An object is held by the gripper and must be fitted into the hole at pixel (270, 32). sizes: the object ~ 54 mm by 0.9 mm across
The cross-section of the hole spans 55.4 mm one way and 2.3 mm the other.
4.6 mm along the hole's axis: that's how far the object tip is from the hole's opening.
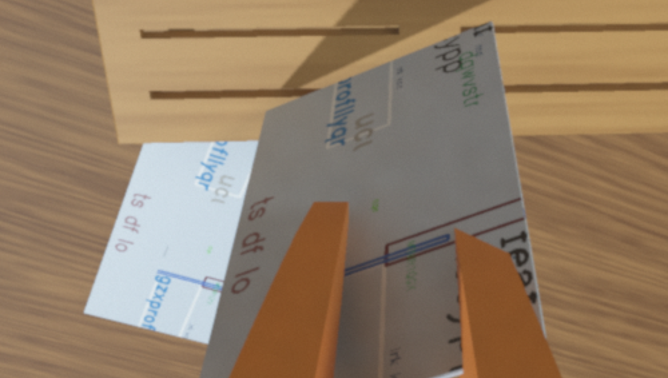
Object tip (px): [375, 68]
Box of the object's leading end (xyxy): [271, 22, 487, 111]
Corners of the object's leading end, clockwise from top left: [271, 108], [485, 22], [487, 26], [273, 111]
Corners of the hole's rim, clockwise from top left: [139, 29], [398, 25], [398, 34], [141, 38]
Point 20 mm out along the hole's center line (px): [263, 81]
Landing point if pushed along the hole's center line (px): [375, 57]
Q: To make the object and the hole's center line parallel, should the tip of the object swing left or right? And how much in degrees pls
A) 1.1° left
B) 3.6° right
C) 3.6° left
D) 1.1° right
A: C
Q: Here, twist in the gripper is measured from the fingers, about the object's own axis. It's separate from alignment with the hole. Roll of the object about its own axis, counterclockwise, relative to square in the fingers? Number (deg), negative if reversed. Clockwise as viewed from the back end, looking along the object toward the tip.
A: 25.9
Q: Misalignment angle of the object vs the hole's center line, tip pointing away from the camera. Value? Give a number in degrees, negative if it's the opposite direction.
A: -0.4
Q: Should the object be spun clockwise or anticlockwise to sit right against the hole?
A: clockwise
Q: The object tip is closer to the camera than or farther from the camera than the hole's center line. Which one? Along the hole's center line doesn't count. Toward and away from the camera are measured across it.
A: Farther
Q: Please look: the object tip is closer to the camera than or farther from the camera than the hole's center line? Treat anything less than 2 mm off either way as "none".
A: Farther
